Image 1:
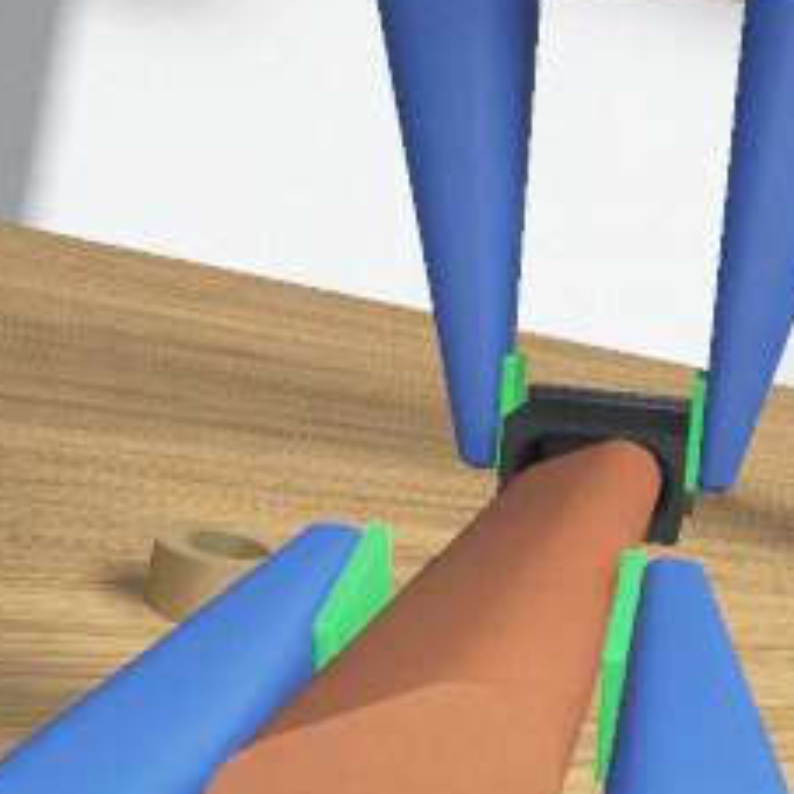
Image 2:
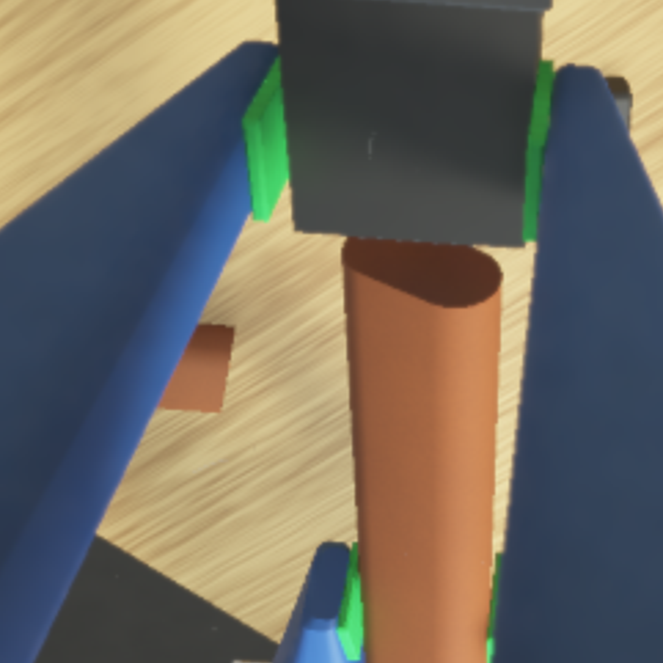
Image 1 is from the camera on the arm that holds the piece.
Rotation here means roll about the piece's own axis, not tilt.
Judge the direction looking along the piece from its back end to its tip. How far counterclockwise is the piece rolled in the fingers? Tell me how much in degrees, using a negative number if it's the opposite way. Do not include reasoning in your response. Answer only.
25
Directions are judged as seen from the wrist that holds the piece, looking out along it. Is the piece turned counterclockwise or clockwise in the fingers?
counterclockwise
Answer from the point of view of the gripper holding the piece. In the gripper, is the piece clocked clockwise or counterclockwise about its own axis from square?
counterclockwise
